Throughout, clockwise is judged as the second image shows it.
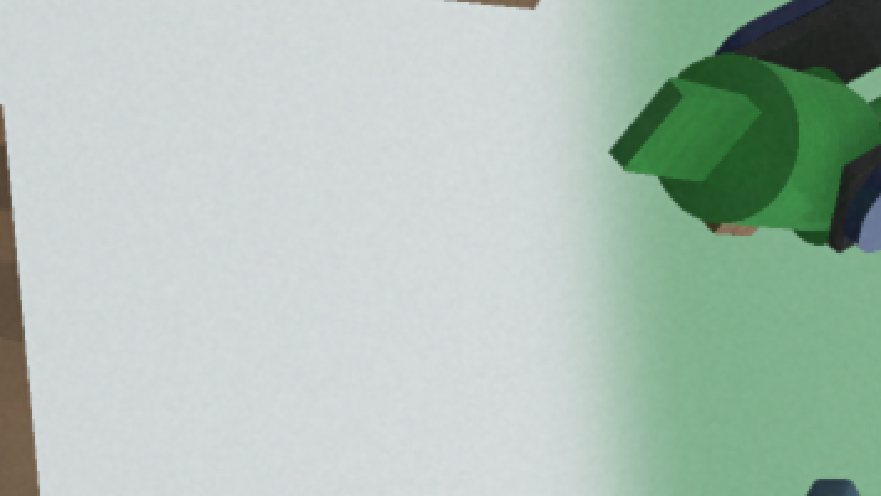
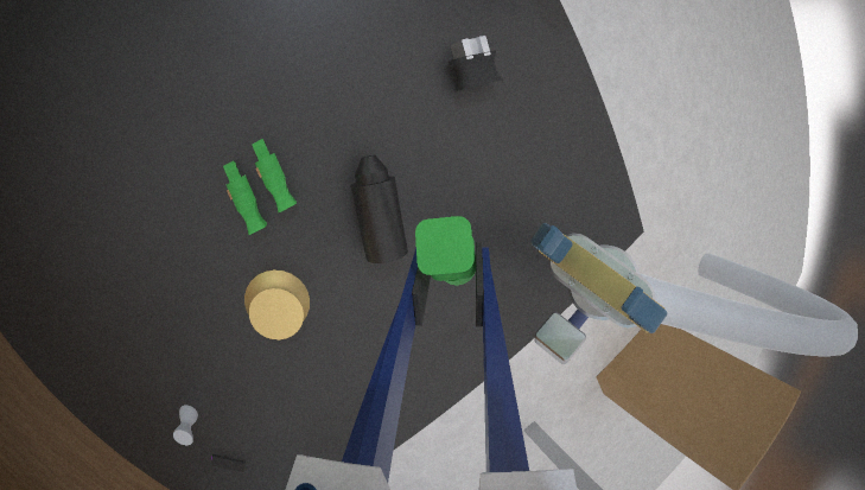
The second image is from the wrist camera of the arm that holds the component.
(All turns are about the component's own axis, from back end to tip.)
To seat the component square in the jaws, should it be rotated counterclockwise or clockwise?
clockwise
